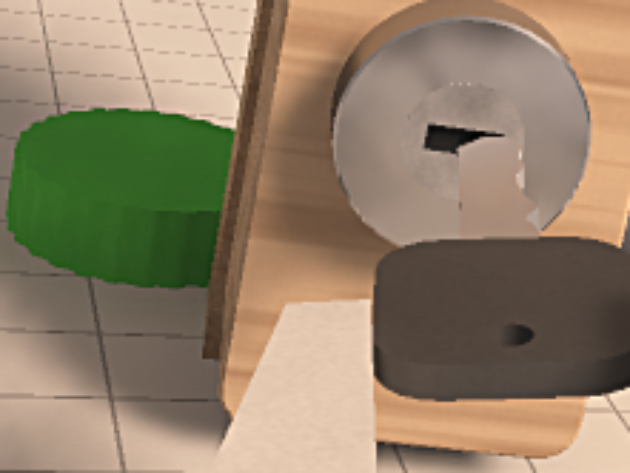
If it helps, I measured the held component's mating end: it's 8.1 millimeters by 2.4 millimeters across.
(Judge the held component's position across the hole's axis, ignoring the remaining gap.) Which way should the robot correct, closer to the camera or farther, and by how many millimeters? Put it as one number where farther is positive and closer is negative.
+1 mm

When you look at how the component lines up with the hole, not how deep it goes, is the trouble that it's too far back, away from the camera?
No

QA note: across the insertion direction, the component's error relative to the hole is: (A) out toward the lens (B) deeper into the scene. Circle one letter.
A

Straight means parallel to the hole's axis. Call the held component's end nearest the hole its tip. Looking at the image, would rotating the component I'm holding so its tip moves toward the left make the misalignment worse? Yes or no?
No

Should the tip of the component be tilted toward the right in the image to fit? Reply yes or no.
no

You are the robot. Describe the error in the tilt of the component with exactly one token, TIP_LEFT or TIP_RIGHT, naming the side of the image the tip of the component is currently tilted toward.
TIP_RIGHT

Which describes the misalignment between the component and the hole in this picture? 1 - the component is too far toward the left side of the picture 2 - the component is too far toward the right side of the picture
2

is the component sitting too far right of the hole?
yes

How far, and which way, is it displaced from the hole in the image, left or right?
3 mm right

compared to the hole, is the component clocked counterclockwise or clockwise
counterclockwise

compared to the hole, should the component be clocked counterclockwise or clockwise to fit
clockwise

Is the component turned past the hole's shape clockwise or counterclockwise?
counterclockwise
